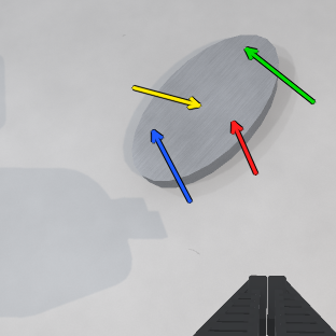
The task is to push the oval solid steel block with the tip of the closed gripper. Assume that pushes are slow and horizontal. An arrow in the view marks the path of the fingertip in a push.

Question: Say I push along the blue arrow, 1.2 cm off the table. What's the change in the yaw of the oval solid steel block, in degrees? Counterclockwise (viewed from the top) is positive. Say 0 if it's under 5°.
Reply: -29
